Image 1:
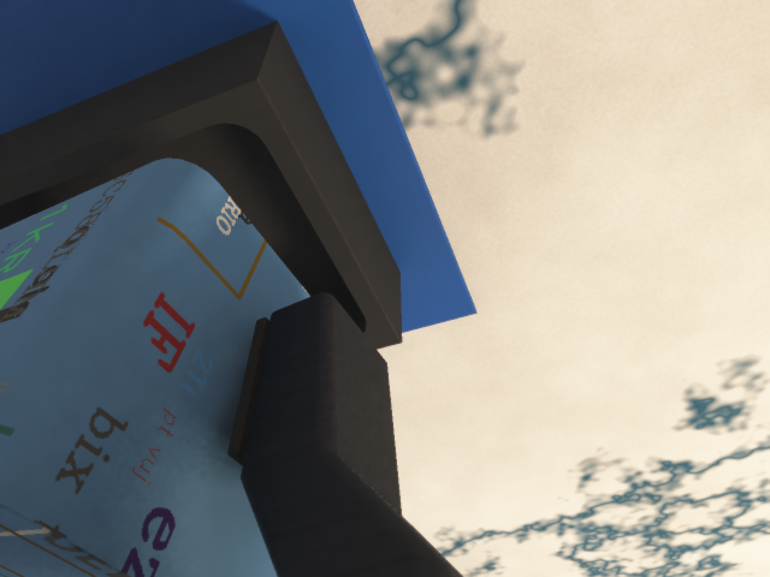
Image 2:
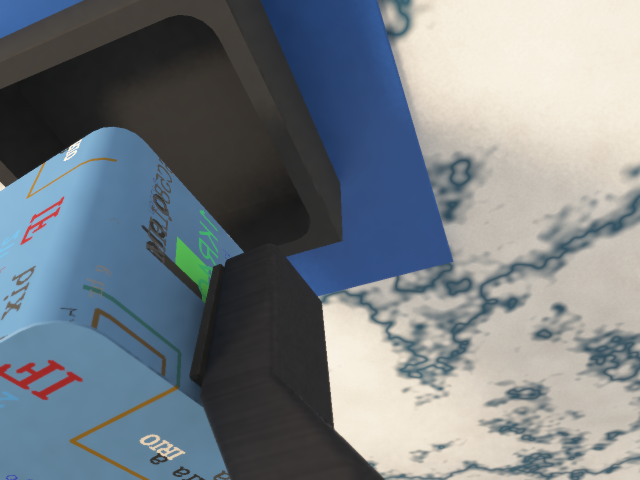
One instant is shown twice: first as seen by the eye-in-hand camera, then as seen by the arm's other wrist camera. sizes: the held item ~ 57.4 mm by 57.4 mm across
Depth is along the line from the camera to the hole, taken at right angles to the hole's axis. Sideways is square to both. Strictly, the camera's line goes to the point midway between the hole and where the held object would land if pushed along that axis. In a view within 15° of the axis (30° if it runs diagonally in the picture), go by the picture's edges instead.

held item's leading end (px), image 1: x=177, y=335
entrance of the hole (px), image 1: x=193, y=280
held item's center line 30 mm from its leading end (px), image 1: x=88, y=501
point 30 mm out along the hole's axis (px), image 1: x=155, y=393
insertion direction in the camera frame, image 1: [0.00, -0.68, 0.73]
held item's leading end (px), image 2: x=108, y=291
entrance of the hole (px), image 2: x=153, y=177
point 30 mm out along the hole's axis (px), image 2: x=114, y=268
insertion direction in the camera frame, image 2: [0.00, -0.67, 0.74]
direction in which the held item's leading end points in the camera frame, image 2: [-0.17, -0.62, 0.77]
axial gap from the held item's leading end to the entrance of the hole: 26.1 mm
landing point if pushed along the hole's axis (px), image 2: x=140, y=213
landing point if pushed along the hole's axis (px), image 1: x=209, y=240

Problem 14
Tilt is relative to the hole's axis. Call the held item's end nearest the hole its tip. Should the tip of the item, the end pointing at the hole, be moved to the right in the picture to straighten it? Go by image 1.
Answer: No

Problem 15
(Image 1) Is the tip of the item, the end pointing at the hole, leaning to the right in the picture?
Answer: Yes

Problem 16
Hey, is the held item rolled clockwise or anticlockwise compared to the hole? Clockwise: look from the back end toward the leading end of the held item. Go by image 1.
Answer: anticlockwise

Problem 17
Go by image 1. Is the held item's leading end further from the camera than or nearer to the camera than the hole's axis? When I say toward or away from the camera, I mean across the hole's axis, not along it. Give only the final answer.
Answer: nearer

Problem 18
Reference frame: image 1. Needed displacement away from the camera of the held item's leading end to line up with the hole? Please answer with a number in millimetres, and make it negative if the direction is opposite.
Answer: +12.0

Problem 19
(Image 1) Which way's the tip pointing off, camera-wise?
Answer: Toward the camera.
